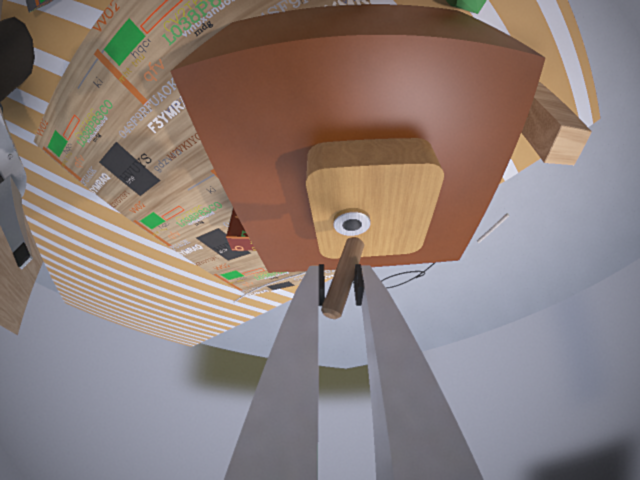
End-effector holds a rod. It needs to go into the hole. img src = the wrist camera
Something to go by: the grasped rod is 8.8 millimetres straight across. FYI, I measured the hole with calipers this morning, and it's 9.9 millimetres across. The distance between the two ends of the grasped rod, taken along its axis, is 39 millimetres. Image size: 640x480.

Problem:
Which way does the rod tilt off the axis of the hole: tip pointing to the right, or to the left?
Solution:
Right
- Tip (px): (356, 241)
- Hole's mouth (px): (352, 225)
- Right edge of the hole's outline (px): (362, 224)
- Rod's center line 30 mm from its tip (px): (336, 297)
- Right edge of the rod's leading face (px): (362, 242)
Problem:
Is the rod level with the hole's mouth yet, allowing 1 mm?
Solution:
No
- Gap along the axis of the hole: 9.6 mm
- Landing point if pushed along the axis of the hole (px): (354, 224)
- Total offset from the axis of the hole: 1.2 mm
